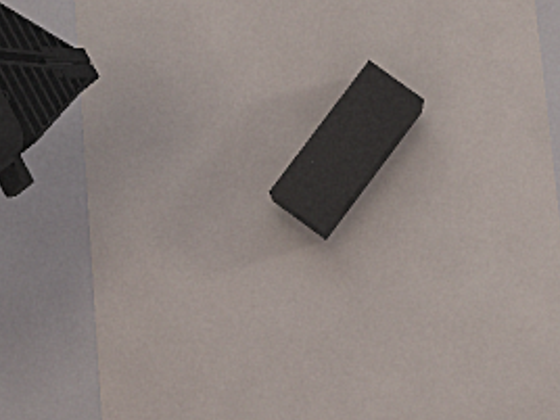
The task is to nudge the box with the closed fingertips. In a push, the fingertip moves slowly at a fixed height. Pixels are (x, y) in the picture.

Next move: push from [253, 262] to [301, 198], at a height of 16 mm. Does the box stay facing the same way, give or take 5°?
Yes.
